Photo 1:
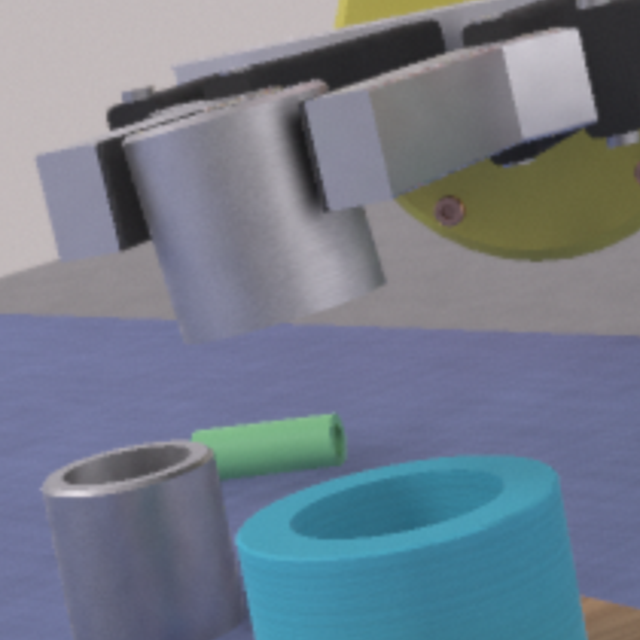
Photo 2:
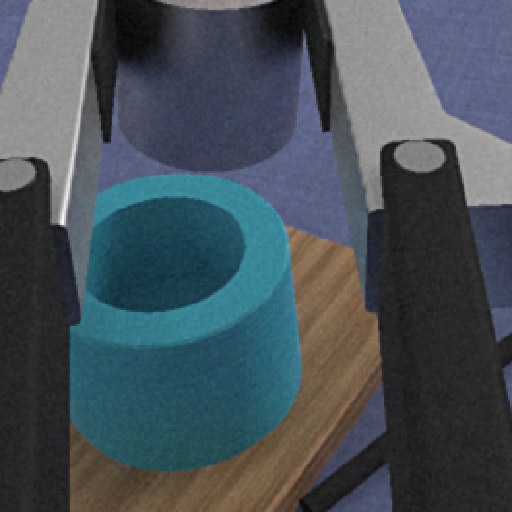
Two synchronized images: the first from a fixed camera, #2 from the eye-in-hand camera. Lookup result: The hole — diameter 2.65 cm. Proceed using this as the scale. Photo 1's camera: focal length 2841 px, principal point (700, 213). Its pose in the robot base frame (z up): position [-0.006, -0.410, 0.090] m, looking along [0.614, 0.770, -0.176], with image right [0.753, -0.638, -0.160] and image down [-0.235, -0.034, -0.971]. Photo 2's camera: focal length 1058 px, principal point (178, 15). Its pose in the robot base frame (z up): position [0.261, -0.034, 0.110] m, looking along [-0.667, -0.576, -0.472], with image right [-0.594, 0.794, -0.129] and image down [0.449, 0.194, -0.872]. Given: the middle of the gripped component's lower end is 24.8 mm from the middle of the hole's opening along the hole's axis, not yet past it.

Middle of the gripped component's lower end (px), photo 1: (285, 312)
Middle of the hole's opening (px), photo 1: (397, 503)
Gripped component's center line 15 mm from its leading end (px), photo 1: (249, 193)
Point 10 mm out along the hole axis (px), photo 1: (382, 424)
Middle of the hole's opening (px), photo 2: (160, 250)
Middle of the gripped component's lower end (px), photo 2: (207, 114)
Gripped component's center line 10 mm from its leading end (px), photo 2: (208, 56)
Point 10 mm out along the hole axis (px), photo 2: (151, 199)
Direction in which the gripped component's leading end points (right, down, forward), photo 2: [-0.01, 0.86, 0.52]
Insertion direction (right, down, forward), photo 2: [0.13, 0.87, 0.47]
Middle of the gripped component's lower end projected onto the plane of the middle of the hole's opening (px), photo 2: (225, 248)
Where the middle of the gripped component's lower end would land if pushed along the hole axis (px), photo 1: (323, 508)

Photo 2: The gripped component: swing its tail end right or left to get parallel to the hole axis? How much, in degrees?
7.6 deg left

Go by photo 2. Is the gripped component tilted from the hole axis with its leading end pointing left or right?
Left

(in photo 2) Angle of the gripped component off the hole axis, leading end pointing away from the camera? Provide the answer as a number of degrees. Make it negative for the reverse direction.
+3.5

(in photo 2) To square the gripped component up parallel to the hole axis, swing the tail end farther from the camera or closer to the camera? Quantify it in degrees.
3.5 deg farther

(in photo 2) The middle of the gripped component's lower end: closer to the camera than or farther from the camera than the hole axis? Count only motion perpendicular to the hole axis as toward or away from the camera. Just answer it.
Closer

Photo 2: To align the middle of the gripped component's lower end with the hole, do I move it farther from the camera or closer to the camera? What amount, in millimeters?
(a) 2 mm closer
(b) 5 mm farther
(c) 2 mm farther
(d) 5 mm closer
c

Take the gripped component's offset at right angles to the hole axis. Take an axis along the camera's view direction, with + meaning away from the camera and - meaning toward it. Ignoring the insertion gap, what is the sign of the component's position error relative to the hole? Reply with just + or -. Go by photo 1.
+

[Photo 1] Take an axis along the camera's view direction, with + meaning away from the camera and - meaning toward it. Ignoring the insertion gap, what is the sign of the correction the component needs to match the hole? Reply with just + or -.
-
